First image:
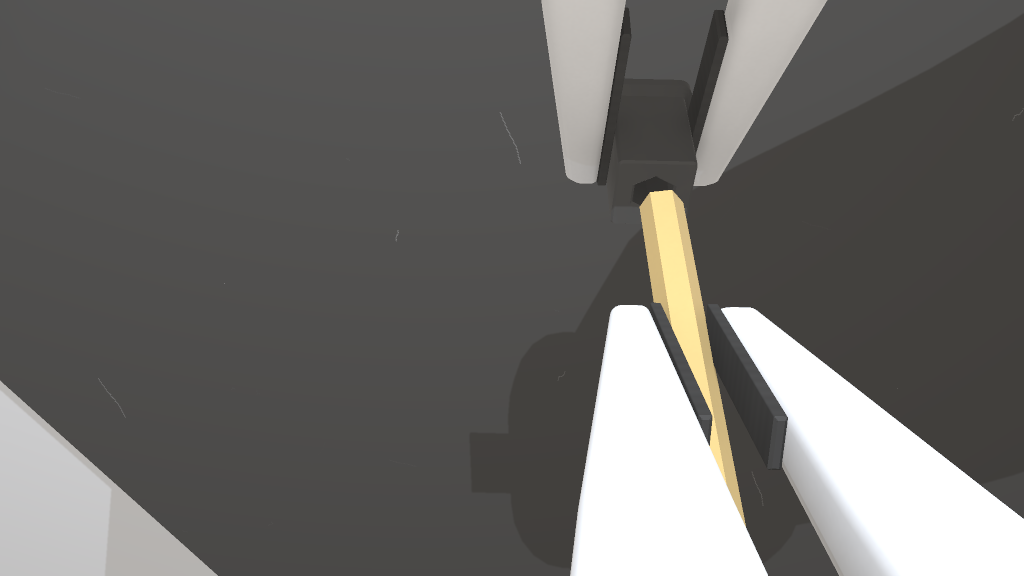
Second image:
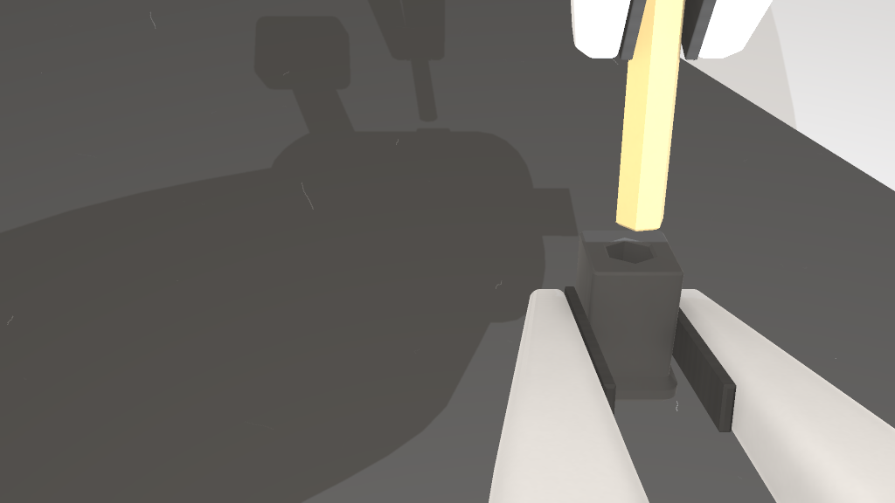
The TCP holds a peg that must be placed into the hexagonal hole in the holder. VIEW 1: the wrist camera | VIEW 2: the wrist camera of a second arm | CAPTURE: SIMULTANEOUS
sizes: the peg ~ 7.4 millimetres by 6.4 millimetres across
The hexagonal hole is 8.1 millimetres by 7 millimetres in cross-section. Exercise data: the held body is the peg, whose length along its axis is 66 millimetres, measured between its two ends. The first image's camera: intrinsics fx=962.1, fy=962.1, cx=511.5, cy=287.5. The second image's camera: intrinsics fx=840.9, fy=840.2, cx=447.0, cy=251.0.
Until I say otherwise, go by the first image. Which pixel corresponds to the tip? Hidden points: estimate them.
[660, 202]
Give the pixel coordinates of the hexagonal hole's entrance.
[653, 195]
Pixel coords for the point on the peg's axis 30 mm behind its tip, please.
[684, 339]
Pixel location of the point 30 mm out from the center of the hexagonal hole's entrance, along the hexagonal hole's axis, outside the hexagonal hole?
[671, 321]
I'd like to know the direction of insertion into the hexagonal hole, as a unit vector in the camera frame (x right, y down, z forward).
[0.00, -0.74, 0.68]
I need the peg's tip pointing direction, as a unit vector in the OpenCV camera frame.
[-0.02, -0.75, 0.66]
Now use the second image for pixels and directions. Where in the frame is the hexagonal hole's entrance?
[629, 250]
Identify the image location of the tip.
[639, 223]
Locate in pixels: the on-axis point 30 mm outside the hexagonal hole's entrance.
[650, 63]
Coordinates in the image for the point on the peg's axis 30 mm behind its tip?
[657, 20]
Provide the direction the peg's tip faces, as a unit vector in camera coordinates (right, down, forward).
[0.02, 0.90, 0.44]
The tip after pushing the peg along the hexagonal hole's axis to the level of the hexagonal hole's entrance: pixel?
[634, 263]
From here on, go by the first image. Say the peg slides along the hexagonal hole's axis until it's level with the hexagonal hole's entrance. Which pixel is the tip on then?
[656, 176]
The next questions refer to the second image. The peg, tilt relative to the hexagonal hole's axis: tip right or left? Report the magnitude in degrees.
Right, 1 deg
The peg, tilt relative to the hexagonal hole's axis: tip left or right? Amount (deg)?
Right, 1 deg
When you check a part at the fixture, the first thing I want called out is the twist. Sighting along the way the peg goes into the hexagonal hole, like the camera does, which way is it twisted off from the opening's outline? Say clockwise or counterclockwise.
clockwise
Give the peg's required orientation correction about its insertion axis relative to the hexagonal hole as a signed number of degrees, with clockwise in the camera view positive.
-21°
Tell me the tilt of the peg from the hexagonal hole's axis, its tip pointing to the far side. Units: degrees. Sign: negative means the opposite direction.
-1
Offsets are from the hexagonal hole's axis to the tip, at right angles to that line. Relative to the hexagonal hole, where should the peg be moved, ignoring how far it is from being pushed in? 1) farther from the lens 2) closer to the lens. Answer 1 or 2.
1
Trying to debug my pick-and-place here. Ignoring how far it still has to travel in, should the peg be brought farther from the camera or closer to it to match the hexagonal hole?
Farther
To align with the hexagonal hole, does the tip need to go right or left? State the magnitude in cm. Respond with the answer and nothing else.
Left, 0.10 cm
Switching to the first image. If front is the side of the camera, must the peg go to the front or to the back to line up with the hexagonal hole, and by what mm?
To the back, 4.2 mm.
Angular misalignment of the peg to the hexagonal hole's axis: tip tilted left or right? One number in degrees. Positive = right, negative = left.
-1
